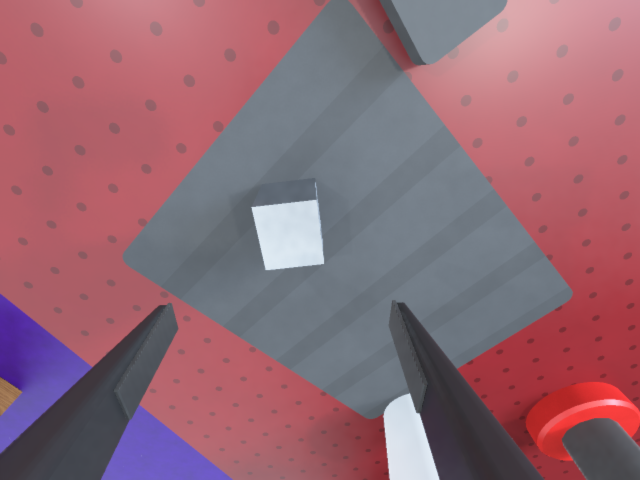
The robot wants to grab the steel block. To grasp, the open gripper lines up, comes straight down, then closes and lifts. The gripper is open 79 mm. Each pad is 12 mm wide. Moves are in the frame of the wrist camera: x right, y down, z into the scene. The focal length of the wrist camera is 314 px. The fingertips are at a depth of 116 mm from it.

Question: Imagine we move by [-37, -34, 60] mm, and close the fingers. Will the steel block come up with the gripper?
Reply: No
